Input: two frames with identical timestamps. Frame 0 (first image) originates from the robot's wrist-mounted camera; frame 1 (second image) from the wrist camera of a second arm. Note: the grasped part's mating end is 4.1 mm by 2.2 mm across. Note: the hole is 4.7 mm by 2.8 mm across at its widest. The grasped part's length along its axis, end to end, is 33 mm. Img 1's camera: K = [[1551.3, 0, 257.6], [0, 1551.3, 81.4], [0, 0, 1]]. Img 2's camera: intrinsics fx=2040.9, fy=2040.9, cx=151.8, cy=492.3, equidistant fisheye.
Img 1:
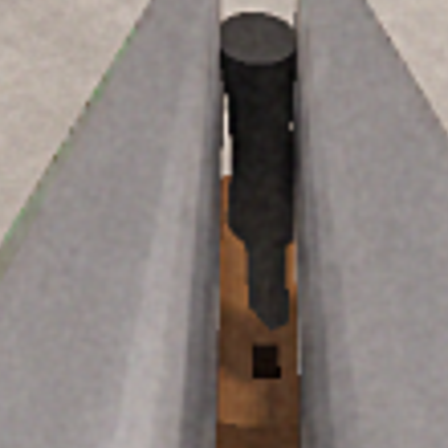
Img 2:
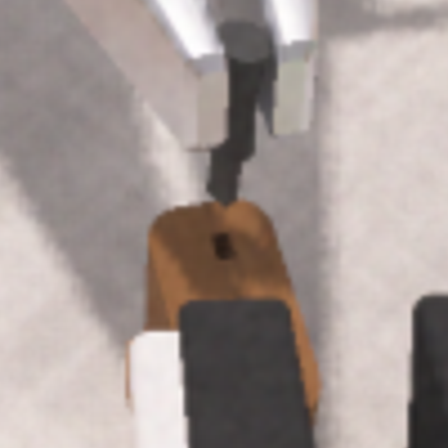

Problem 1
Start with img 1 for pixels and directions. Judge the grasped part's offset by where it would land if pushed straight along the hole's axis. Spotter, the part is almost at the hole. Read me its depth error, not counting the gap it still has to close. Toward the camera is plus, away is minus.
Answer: +2.3 mm
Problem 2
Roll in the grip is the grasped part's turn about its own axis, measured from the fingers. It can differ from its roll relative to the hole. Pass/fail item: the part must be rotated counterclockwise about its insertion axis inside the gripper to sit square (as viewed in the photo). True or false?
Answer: False
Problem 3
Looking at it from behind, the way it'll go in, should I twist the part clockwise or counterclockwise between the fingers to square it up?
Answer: clockwise
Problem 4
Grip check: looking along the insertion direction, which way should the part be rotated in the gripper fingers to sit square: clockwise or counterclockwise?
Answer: Clockwise
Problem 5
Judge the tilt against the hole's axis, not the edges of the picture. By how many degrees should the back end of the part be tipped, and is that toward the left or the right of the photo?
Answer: 2°, toward the right.
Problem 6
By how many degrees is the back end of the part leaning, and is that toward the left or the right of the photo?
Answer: 2°, toward the left.
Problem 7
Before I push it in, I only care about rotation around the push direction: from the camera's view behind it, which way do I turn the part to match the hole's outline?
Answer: Clockwise
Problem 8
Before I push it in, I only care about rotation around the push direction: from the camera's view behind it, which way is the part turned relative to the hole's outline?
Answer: Counterclockwise
